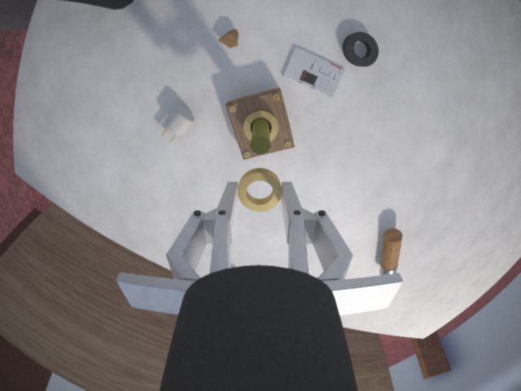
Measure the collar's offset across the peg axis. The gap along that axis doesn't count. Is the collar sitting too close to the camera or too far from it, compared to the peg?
Too far
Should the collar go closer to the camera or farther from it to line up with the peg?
Closer
